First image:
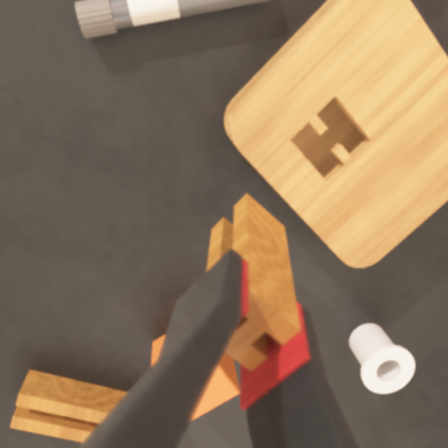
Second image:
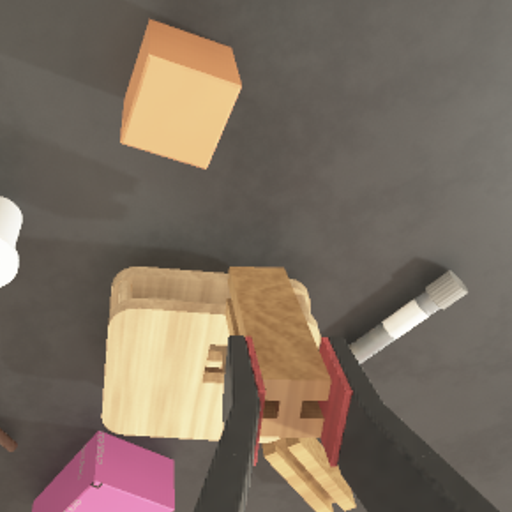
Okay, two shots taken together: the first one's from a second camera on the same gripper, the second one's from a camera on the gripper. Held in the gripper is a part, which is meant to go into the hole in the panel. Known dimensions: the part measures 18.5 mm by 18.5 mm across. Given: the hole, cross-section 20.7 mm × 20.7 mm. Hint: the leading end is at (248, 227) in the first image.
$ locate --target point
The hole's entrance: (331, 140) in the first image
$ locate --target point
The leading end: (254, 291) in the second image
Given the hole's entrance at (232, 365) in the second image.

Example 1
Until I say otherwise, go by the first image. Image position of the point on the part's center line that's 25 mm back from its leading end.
(248, 260)

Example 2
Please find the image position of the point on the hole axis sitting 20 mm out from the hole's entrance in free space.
(349, 149)

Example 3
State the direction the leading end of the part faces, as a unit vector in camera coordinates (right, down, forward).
[0.00, -0.54, 0.84]

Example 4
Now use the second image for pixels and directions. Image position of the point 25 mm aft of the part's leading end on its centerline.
(265, 330)

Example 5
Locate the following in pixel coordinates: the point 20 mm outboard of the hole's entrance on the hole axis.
(237, 405)

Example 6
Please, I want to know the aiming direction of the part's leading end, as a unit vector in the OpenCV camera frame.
[-0.02, -0.47, 0.88]

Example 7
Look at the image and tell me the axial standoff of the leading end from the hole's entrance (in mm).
5.4

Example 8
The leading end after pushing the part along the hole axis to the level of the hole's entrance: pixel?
(252, 281)

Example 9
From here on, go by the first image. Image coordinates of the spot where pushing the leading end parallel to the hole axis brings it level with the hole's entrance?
(246, 223)

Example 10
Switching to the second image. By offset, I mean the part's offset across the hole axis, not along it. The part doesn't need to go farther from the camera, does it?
Yes, it does.

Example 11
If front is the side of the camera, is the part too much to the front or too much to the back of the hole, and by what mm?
Too much to the front, 40.1 mm.

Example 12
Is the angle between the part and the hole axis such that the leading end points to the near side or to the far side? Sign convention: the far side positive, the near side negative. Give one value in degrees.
10

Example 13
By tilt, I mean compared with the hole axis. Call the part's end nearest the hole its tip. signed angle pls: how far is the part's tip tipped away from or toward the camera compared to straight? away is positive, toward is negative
+10°

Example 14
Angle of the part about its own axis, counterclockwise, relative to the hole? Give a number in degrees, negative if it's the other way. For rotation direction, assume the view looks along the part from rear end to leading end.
4

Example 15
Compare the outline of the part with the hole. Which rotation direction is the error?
Counterclockwise
